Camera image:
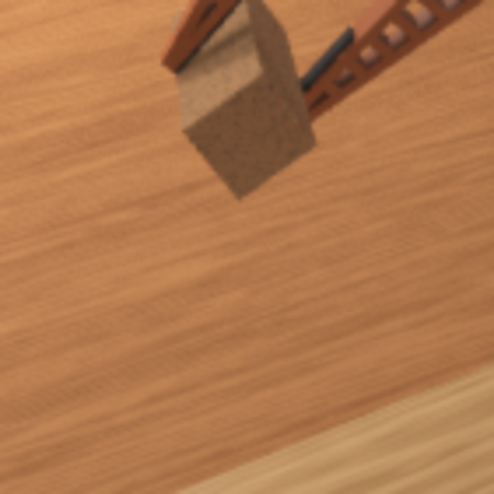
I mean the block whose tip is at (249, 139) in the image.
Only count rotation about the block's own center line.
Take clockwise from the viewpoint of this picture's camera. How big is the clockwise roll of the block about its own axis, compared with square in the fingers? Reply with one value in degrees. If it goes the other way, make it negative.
+12.9

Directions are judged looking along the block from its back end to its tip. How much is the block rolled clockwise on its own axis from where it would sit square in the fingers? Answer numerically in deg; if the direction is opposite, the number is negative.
-12.9
